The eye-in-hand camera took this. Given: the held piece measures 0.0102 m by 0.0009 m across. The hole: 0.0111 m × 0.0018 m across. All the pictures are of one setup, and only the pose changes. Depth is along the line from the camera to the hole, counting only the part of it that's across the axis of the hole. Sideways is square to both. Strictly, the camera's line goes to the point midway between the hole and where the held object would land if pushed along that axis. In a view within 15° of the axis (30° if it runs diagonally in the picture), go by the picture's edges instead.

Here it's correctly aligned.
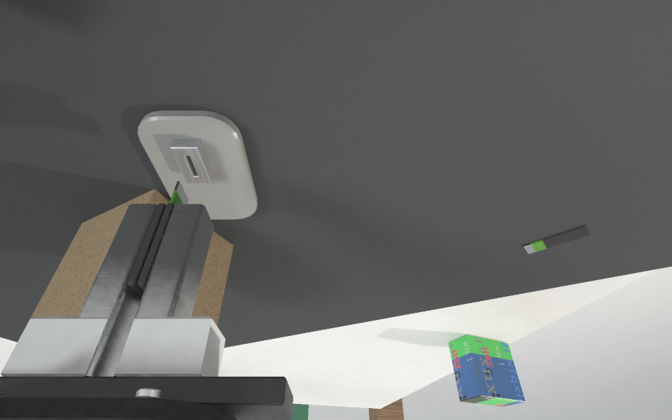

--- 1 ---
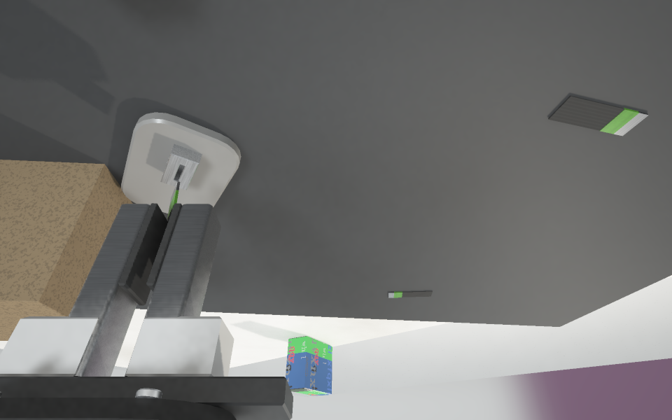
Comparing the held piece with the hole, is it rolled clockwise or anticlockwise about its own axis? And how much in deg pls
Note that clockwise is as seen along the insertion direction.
0°

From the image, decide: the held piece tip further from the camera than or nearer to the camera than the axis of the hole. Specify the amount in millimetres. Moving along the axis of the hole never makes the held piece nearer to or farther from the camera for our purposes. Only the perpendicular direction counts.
1.4 mm nearer
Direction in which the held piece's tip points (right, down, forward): [-0.13, -0.80, 0.59]

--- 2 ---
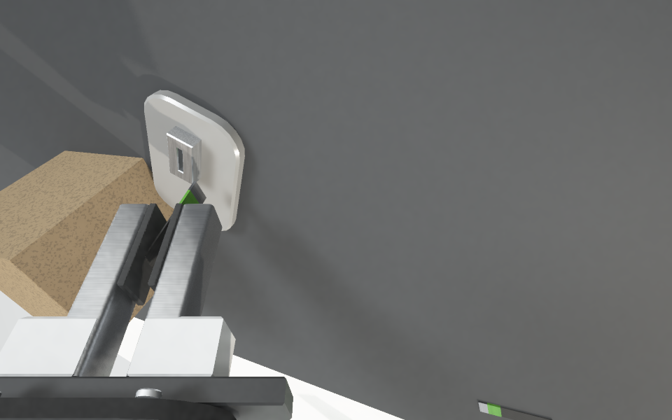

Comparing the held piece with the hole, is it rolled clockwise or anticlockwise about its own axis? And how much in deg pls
17° anticlockwise
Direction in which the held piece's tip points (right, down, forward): [0.33, -0.80, 0.49]

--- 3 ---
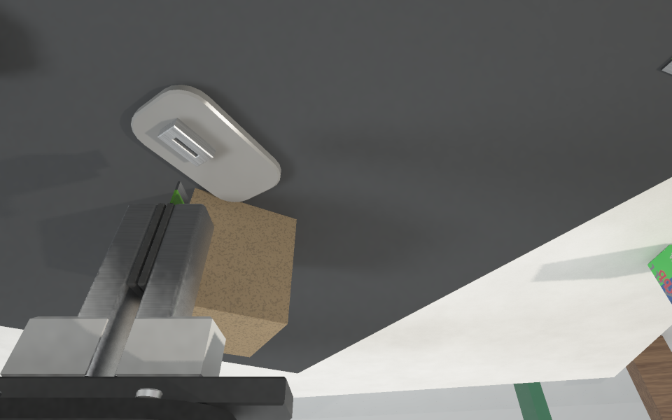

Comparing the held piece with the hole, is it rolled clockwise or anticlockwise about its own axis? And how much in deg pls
33° clockwise

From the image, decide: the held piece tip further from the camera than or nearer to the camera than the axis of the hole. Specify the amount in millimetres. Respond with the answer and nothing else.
0.1 mm further
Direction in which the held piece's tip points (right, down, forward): [0.01, -0.78, 0.63]
